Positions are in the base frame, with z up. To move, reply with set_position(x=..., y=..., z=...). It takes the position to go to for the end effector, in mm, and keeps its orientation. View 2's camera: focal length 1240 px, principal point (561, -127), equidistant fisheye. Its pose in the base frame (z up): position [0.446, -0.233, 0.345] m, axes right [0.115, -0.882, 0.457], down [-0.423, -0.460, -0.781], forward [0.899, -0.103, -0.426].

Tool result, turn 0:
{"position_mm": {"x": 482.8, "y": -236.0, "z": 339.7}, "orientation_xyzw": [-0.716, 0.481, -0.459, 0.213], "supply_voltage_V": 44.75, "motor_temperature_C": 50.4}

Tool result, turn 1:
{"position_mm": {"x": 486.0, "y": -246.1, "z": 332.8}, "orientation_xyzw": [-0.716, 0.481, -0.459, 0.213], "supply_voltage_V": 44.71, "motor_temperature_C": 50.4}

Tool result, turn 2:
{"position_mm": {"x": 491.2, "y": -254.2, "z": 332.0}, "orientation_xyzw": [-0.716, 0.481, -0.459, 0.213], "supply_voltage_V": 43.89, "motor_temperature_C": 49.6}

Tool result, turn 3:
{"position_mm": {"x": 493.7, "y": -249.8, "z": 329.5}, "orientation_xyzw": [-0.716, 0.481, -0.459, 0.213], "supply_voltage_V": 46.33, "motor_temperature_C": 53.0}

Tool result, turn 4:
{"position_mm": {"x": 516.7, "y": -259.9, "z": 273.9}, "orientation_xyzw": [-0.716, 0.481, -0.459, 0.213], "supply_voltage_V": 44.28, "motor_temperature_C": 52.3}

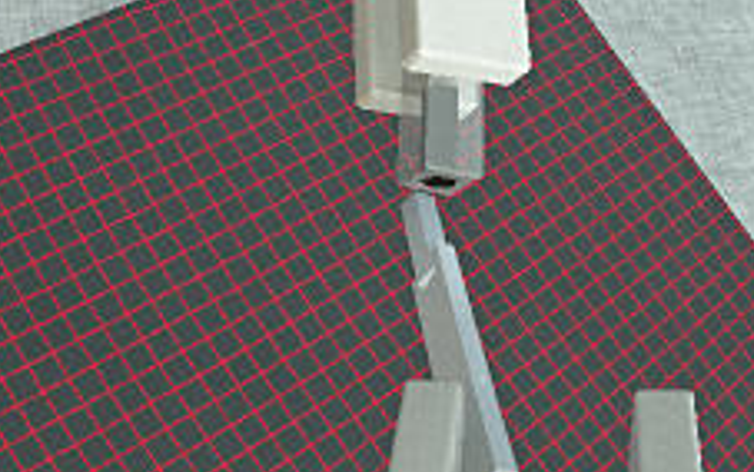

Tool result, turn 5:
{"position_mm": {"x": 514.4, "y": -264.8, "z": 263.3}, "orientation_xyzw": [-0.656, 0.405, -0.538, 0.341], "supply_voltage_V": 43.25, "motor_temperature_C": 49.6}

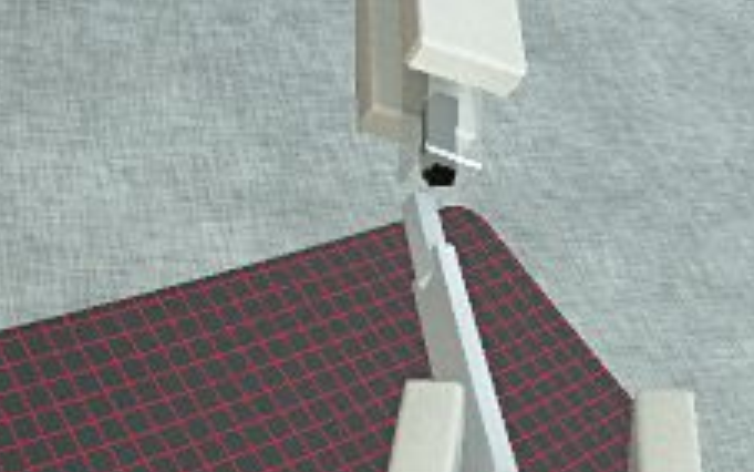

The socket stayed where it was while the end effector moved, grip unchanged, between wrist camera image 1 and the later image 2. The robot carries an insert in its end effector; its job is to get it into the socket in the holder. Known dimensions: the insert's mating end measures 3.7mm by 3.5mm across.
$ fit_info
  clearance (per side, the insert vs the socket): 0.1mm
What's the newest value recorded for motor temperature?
49.6 C

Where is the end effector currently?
{"x": 514.4, "y": -264.8, "z": 263.3}

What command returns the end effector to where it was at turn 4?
set_position(x=516.7, y=-259.9, z=273.9)

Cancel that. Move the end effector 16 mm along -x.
set_position(x=498.4, y=-264.8, z=263.3)

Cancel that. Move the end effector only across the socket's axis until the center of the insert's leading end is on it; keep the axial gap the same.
set_position(x=514.2, y=-265.4, z=267.9)
